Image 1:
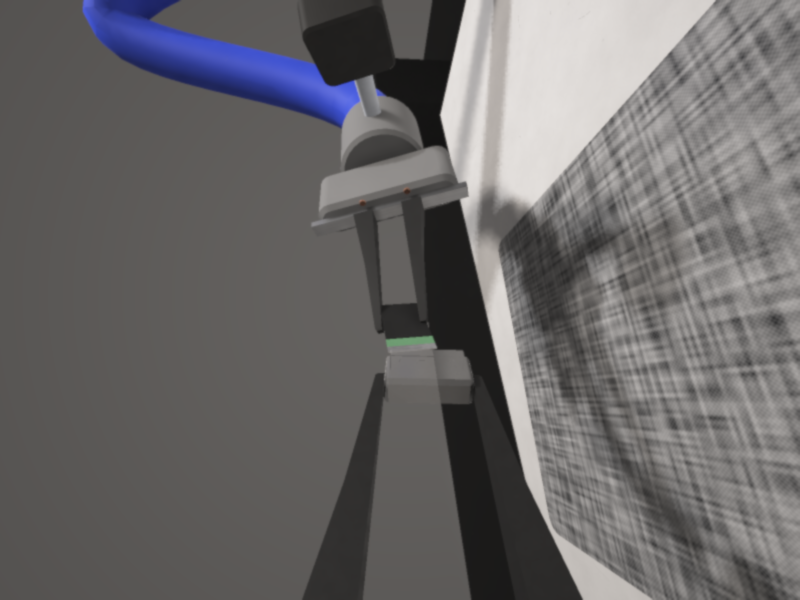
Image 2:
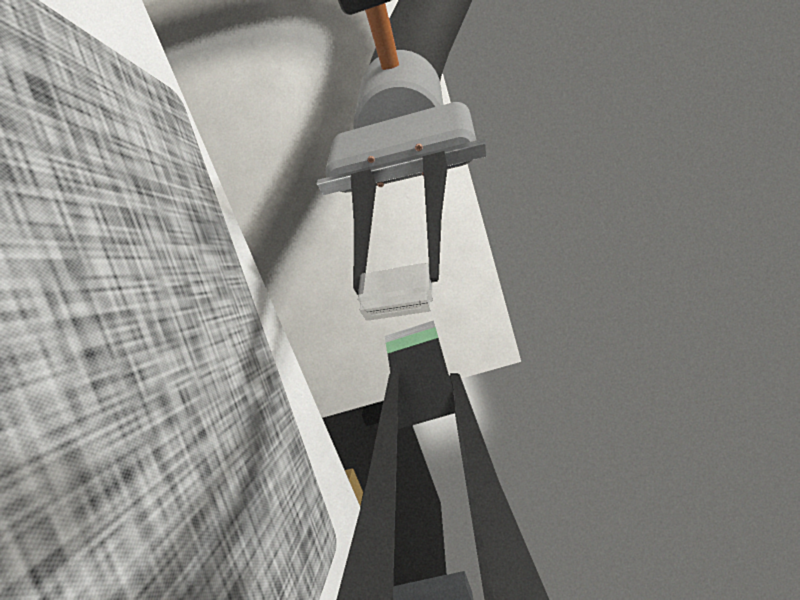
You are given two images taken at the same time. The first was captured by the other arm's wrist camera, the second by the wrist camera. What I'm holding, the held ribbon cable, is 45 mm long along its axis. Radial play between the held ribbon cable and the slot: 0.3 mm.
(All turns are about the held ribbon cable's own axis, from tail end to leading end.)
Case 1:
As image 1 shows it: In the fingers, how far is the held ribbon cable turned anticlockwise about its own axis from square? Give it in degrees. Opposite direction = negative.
-17

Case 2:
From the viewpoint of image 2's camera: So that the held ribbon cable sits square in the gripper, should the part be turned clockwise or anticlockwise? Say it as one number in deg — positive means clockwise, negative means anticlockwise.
17

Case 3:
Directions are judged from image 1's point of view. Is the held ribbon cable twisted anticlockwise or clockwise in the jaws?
Clockwise

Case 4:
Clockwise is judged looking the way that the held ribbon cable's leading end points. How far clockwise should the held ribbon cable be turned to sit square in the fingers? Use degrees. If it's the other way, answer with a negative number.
17
